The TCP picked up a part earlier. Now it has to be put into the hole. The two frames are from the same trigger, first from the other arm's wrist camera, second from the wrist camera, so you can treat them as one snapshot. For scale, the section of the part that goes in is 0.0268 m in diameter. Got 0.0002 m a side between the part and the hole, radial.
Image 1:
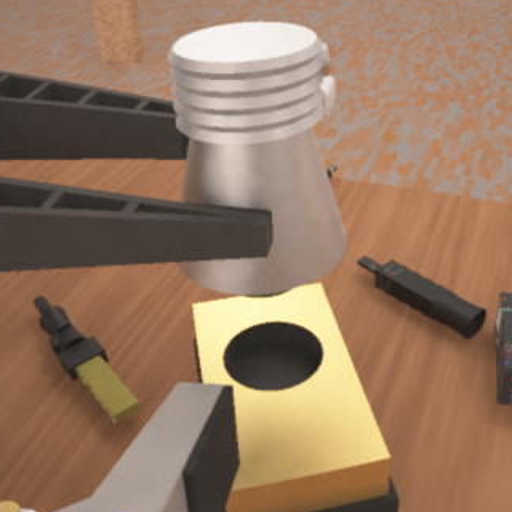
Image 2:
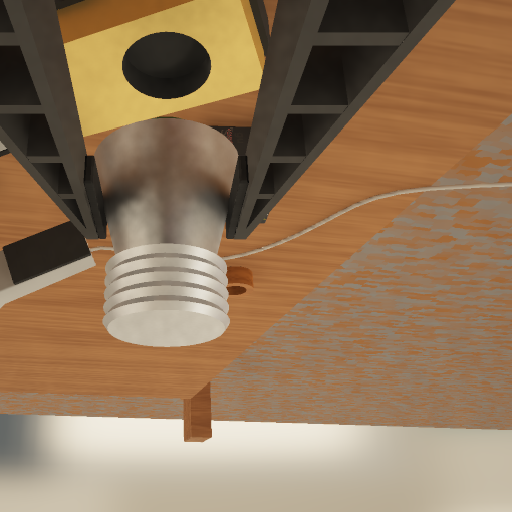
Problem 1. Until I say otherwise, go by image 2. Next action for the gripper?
It's lined up and straight, so push it straight in.
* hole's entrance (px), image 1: [272, 354]
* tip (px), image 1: [263, 271]
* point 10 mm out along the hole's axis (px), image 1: [269, 326]
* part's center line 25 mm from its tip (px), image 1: [254, 180]
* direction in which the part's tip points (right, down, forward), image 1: [-0.01, 0.82, 0.58]
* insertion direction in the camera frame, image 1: [-0.01, 0.82, 0.58]
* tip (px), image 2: [166, 140]
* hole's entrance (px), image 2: [166, 68]
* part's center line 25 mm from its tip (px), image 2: [166, 216]
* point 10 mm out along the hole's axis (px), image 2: [166, 93]
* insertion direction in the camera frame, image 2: [0.00, -0.91, 0.40]
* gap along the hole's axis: 27.4 mm
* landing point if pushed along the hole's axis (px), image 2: [166, 67]
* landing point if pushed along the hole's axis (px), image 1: [272, 354]
